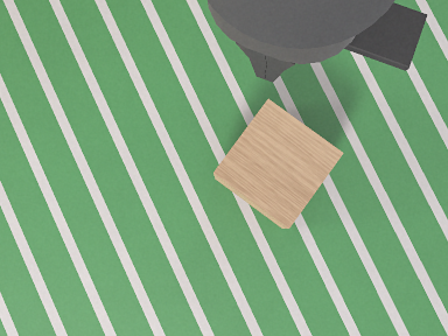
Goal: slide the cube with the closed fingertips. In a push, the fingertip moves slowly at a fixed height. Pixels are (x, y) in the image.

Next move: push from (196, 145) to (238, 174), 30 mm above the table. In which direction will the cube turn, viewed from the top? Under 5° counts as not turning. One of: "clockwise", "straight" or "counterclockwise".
counterclockwise

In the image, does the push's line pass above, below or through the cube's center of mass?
Below it

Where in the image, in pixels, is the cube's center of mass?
(275, 166)

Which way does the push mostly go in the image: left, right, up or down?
right
